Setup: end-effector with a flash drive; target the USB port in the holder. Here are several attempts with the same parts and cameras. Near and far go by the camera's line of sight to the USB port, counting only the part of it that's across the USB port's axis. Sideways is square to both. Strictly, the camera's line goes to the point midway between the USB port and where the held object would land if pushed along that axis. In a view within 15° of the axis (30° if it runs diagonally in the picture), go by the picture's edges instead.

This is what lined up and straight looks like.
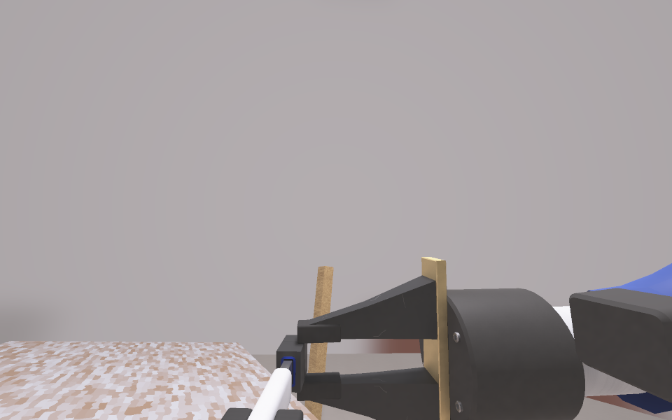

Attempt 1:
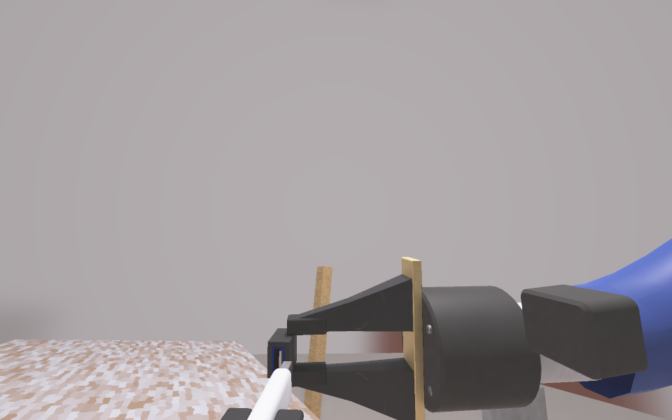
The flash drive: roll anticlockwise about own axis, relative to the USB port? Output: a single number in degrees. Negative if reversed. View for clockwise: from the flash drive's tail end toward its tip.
1

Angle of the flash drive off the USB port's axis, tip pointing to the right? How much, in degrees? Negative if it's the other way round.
0

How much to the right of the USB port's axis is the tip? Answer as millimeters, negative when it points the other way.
7.7

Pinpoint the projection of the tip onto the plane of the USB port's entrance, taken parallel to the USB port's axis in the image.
(294, 357)

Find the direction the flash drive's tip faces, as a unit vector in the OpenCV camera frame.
[0.05, 0.08, 1.00]

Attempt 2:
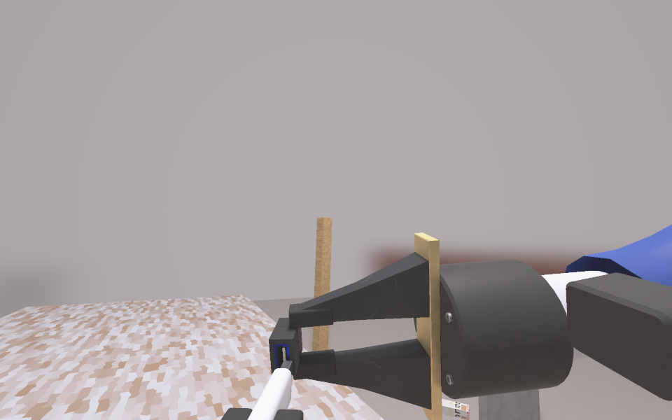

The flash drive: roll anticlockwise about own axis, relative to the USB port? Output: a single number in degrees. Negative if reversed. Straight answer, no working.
-2

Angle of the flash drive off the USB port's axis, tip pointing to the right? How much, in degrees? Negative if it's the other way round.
4

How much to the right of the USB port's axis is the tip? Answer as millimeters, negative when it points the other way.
5.2

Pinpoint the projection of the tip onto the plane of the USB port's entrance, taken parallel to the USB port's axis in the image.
(289, 368)

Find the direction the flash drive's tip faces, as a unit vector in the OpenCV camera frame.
[0.05, 0.07, 1.00]

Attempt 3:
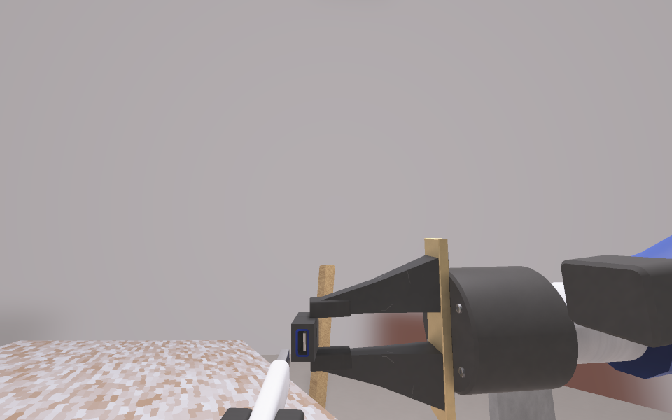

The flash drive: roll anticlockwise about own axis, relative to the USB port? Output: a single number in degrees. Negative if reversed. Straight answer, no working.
-1

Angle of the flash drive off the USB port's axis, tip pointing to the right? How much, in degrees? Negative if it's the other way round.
-5

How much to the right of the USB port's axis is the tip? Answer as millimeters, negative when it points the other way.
-4.4

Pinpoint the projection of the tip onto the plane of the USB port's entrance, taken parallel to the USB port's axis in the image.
(290, 350)

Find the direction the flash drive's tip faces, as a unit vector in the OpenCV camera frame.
[0.02, -0.09, 1.00]

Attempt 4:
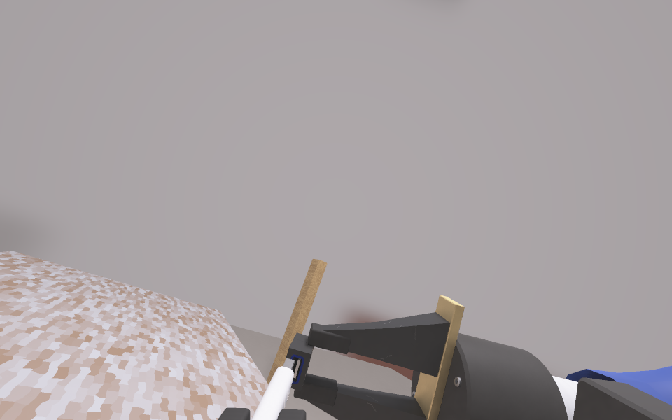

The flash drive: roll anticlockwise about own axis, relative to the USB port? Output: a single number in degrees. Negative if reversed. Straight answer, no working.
0

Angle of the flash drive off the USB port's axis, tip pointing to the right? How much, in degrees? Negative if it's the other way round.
-1

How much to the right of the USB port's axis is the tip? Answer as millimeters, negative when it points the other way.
-3.2

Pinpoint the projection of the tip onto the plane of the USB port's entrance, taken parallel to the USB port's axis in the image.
(291, 361)

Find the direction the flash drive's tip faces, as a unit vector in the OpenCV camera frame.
[0.05, 0.04, 1.00]

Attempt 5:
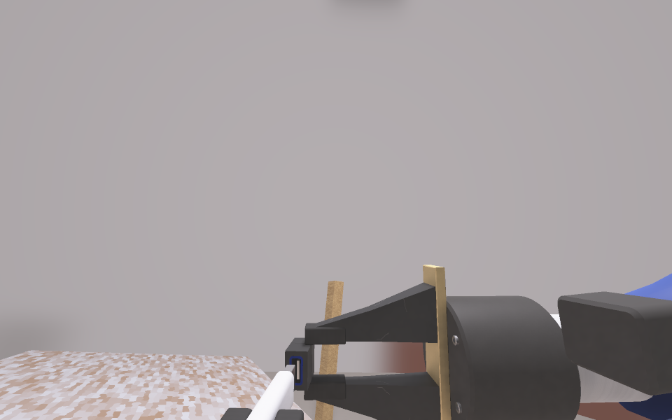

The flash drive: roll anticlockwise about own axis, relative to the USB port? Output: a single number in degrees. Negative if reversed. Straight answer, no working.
0

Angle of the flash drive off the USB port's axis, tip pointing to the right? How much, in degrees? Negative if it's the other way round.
0

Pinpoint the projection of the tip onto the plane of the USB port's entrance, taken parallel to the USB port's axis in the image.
(296, 367)

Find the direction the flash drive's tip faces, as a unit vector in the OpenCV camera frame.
[0.09, 0.12, 0.99]

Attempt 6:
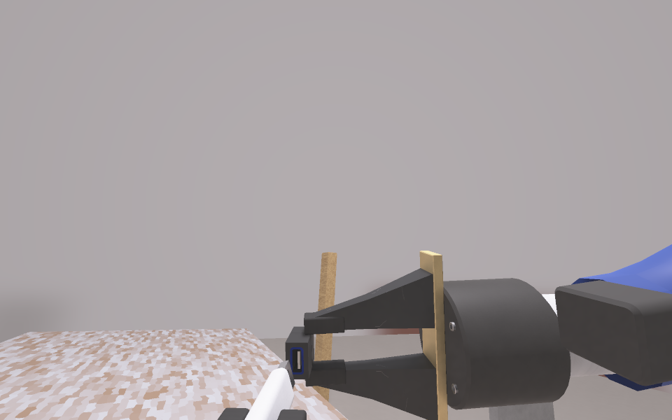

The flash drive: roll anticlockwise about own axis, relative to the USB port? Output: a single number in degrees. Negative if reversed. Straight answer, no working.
15

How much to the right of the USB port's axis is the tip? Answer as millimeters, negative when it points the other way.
-2.1

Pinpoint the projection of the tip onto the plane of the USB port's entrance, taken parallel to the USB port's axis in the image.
(293, 359)

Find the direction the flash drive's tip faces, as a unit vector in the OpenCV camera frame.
[0.05, 0.07, 1.00]
